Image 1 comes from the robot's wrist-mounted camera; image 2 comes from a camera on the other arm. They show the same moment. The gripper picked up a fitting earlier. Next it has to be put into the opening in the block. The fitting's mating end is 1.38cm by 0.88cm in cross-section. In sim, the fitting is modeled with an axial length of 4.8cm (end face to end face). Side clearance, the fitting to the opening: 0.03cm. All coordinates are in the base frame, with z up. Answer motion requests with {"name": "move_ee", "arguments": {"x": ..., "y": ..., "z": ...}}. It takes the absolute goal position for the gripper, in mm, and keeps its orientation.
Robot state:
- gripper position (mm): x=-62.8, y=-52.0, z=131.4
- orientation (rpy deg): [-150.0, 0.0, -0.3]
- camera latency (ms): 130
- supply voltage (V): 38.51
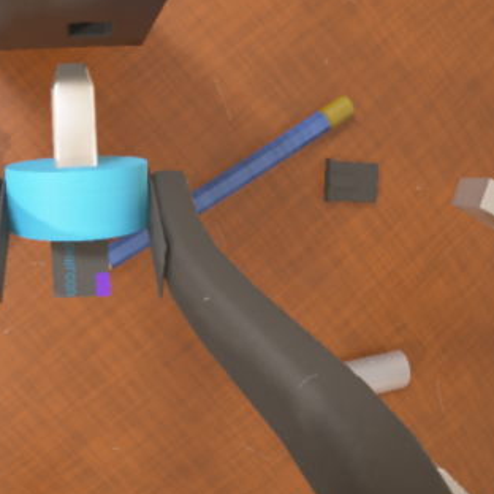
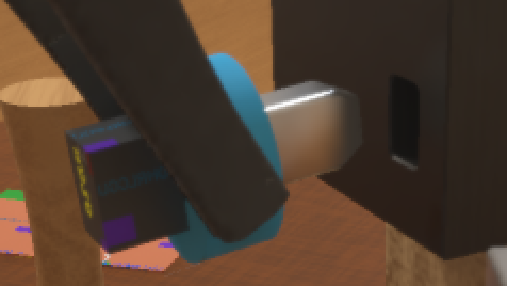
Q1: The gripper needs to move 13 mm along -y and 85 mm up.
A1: {"name": "move_ee", "arguments": {"x": -62.8, "y": -65.0, "z": 216.4}}
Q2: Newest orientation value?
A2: [-150.0, 0.0, -0.3]
